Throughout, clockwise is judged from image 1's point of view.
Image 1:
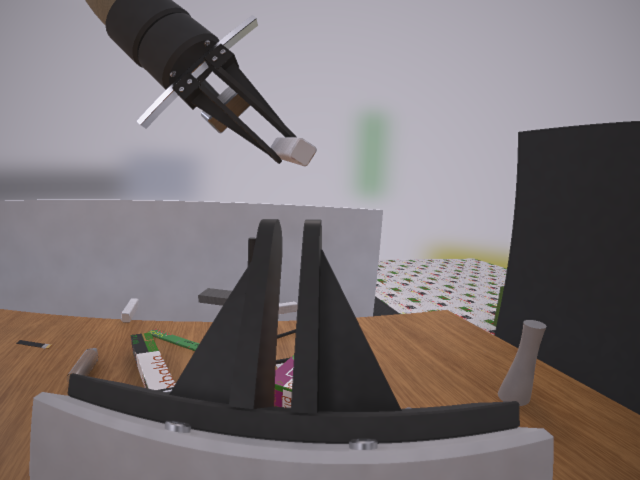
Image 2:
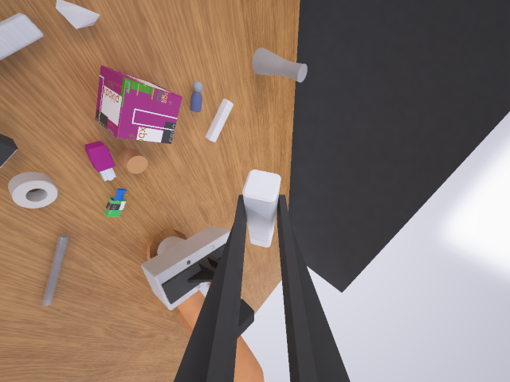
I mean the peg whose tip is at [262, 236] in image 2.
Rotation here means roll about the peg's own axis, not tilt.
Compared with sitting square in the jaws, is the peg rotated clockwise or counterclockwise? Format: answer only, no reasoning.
Counterclockwise
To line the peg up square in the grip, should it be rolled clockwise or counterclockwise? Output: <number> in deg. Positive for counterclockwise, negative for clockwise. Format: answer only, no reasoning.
-14
